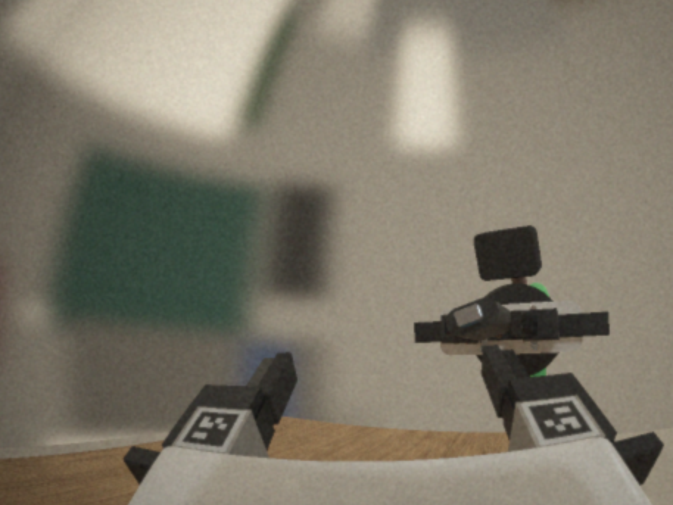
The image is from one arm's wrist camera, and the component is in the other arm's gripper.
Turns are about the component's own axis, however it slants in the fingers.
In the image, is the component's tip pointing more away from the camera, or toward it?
toward

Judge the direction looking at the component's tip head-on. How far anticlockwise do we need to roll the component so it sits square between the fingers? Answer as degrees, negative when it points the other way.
-17.4

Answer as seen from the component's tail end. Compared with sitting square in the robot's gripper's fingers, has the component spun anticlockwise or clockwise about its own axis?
clockwise

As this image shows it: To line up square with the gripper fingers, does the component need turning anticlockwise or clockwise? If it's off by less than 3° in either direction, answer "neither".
clockwise

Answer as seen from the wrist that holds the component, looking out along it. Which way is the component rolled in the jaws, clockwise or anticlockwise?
clockwise
